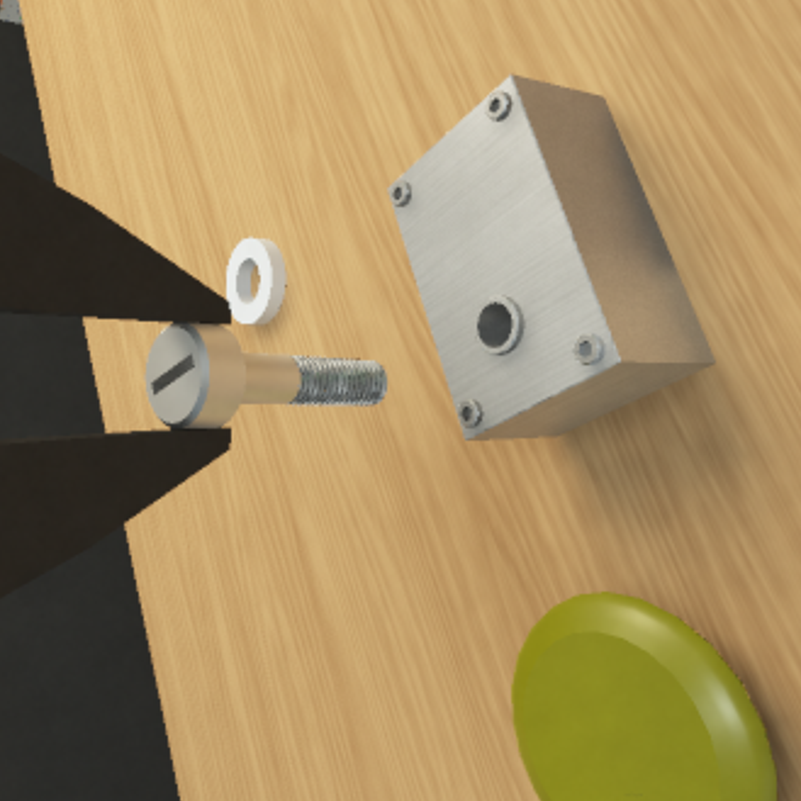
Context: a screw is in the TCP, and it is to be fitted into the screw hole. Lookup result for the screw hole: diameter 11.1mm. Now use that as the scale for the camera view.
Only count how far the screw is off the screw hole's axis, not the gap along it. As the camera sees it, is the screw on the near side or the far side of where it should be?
the near side

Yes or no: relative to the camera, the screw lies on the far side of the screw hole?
No

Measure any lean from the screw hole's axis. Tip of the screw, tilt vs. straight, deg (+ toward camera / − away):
-8.3°

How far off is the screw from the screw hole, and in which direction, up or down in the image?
13.6 mm down

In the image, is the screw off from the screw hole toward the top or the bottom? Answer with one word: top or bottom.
bottom

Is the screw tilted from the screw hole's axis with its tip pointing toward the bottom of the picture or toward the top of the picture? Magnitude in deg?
Down, 2.2°

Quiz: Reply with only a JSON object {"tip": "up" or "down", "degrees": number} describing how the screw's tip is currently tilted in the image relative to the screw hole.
{"tip": "down", "degrees": 2.2}

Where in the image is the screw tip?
(371,383)

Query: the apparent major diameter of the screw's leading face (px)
45 px

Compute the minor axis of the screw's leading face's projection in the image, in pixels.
34 px

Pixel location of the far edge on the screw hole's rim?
(477,325)

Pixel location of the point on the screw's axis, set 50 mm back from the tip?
(180,375)

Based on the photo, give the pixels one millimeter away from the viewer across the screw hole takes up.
3.1

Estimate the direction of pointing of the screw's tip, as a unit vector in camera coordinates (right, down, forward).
[0.77, 0.03, 0.63]

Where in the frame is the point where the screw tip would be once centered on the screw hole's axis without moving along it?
(352,319)

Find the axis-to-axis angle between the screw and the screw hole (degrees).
8.6°
